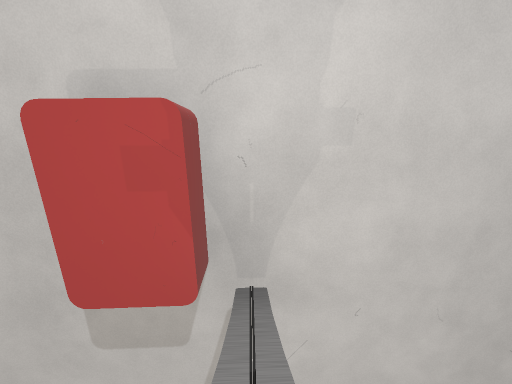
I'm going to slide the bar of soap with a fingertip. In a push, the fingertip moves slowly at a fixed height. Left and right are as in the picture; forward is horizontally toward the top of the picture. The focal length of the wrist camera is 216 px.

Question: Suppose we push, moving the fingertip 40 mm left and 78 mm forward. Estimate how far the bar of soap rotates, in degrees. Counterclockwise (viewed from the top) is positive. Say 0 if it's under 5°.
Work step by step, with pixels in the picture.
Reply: The push goes from [251, 294] to [152, 132].
In the picture, it goes mostly up.
The center of mass is at [135, 205].
The push's line passes right of the center of mass.
Pushing up, right of the center of mass, turns it counterclockwise.
Answer: 15
